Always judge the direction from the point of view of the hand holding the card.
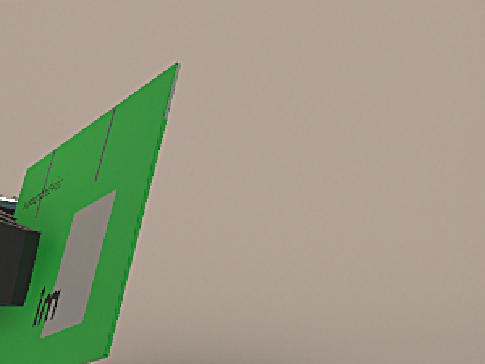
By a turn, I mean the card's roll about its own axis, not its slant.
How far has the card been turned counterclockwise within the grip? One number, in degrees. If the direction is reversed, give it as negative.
7
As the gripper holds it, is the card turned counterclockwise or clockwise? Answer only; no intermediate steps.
Counterclockwise
